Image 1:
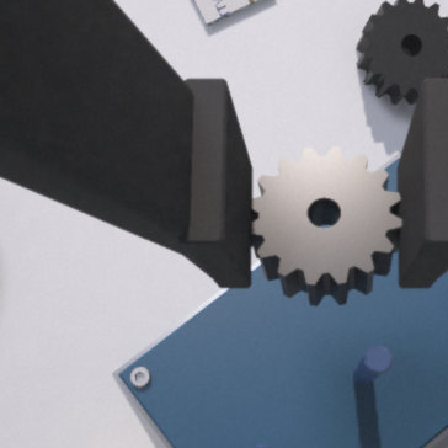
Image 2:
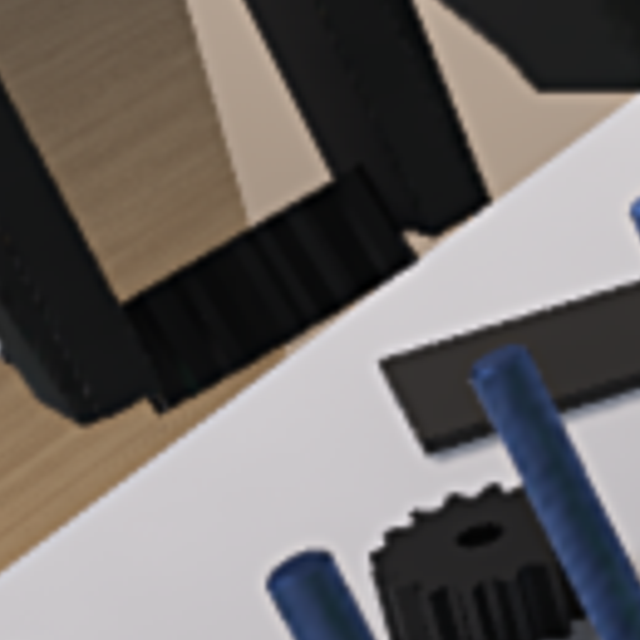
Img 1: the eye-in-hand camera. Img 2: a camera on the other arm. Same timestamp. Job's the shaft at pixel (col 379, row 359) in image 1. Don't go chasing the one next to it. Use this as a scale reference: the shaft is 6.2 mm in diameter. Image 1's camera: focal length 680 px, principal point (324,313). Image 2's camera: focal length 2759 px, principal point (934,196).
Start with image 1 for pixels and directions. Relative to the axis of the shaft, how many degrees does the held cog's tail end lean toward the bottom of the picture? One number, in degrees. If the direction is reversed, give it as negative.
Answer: -12
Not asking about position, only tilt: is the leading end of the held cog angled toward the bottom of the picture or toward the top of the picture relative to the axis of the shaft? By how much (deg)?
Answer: Down, 12°
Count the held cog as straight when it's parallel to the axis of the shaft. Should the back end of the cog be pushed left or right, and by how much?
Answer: Right, 2°
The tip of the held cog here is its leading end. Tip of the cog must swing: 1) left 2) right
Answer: 1
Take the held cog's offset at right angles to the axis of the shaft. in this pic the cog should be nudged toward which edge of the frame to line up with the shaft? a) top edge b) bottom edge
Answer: b
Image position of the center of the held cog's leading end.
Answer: (326,239)
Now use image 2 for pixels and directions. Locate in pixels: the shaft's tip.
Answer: (495,357)
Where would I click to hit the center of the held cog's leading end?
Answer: (290,337)
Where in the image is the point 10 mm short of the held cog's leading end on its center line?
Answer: (239,254)
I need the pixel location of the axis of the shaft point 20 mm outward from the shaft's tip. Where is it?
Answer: (406,176)
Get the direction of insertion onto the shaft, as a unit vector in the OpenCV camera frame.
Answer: [0.38, 0.88, 0.28]
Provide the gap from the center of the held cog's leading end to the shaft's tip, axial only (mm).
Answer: 5.8 mm
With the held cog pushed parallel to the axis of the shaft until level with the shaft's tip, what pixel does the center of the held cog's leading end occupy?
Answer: (315,385)
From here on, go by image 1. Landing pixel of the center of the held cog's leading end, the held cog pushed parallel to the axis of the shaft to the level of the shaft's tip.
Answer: (326,245)
